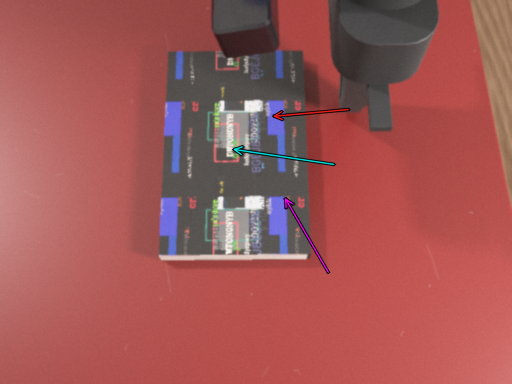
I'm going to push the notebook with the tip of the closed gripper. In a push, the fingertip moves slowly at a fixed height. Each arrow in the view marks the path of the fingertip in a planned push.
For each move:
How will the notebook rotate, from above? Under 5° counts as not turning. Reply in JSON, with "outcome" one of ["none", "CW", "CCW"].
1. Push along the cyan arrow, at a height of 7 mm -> {"outcome": "none"}
